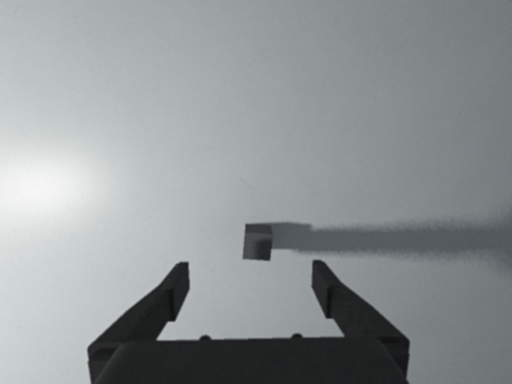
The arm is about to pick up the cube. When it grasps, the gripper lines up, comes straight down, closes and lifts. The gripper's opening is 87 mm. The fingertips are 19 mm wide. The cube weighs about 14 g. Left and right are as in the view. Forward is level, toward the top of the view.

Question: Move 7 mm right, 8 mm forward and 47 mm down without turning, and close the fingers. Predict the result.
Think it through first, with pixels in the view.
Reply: Open fingertips: [211, 239] and [306, 238]
Their height above the table: 14 mm
Way in: clear.
The fingers overlap it by 11 mm from their tips.
Width at the pads: 25 mm
Once gripped, the pads press on it head-on.
Weight: about 14 g
Center of mass: [257, 241], 4 mm horizontally from the middle of where it's gripped
The pads can hold that.
Answer: It's held firmly, and lifts cleanly.

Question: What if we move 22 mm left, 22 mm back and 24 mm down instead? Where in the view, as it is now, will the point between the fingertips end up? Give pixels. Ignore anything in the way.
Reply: [225, 283]

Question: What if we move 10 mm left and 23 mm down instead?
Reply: [238, 259]
